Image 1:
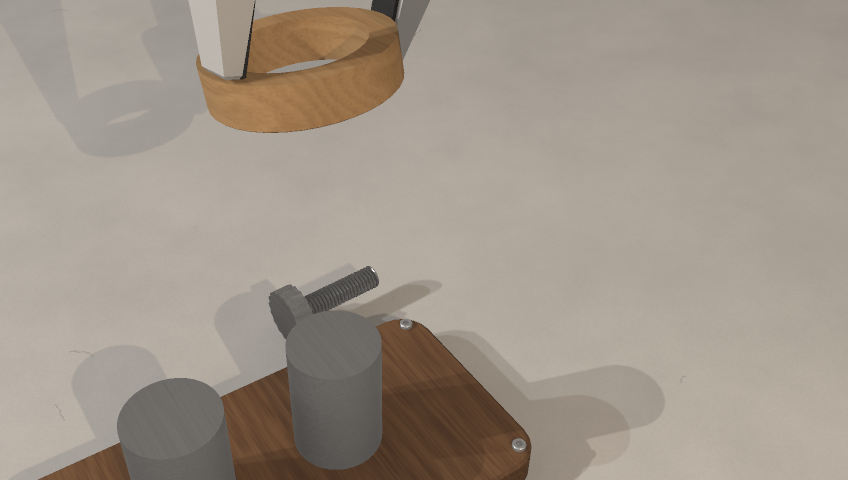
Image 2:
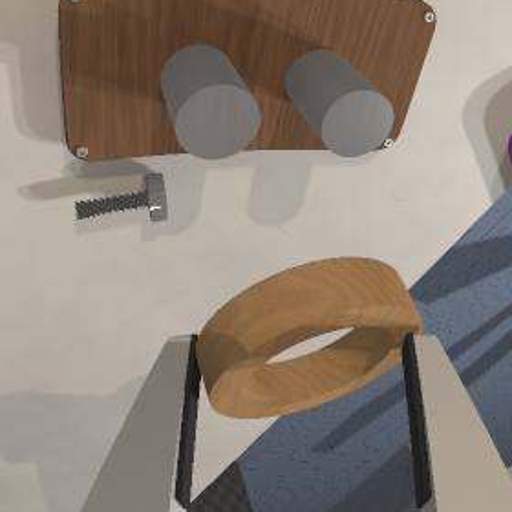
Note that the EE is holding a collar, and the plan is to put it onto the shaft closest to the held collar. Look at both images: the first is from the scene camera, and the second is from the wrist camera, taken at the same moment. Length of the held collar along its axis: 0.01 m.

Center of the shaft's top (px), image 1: (333, 343)
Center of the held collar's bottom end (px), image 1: (306, 87)
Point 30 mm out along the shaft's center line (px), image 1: (328, 254)
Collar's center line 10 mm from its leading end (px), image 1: (297, 43)
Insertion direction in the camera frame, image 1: [-0.02, 0.77, 0.63]
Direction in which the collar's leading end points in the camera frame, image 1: [0.12, 0.83, 0.54]
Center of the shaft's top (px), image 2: (218, 123)
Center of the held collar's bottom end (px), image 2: (301, 324)
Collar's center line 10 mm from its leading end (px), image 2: (319, 370)
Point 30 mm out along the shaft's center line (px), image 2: (244, 179)
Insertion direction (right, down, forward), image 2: [-0.31, -0.79, 0.53]
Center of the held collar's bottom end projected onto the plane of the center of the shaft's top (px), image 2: (219, 137)
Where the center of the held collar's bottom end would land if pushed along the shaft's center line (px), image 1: (322, 333)
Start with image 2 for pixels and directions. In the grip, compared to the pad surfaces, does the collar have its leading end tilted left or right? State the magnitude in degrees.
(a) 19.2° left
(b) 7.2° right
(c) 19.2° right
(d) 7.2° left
a
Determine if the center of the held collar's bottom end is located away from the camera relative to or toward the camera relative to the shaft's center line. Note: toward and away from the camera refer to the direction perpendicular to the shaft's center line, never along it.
Away
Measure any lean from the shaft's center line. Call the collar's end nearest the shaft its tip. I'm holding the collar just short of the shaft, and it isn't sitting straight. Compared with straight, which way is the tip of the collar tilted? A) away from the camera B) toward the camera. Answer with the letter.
B
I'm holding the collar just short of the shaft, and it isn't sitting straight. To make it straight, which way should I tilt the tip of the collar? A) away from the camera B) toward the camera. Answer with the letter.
A
